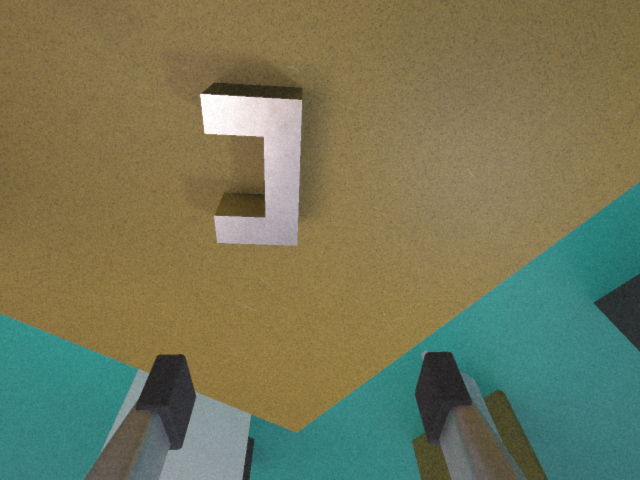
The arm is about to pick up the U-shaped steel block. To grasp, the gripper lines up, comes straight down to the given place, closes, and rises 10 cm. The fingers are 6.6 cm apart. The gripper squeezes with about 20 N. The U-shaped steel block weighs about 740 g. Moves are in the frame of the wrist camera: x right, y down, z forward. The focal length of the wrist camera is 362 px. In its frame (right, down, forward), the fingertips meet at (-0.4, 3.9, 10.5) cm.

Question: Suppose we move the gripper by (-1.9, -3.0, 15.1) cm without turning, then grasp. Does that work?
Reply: No
